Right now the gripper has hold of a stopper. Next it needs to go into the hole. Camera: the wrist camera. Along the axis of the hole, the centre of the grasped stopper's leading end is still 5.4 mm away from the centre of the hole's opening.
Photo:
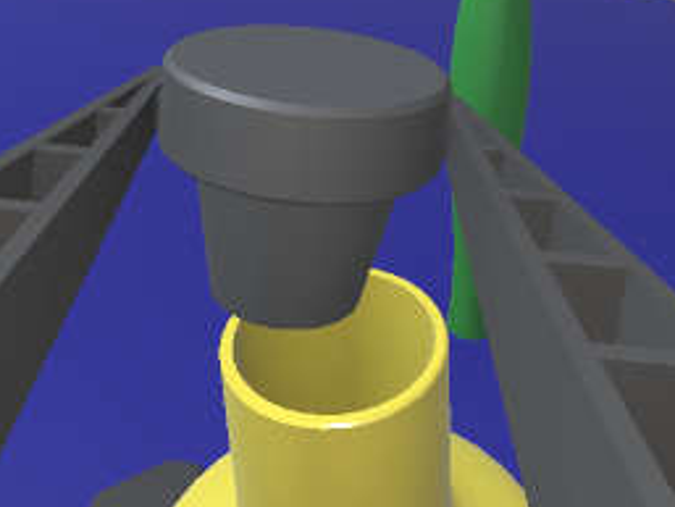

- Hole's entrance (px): [333, 335]
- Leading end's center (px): [286, 286]
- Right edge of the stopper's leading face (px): [360, 290]
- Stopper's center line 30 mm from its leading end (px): [305, 101]
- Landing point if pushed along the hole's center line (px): [288, 315]
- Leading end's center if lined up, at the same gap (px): [331, 305]
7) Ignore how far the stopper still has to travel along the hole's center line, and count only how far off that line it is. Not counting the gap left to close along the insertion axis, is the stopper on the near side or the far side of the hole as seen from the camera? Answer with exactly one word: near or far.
far
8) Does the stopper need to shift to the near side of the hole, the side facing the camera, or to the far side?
near
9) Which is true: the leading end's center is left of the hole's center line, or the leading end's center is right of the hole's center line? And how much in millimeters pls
Left, 6.6 mm
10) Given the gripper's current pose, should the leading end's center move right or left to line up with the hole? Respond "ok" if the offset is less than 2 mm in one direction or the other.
Right
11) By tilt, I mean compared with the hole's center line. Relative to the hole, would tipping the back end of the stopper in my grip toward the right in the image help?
No
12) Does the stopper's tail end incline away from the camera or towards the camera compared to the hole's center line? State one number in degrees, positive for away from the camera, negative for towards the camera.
7
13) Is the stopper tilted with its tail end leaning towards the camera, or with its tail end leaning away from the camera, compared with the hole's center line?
Away
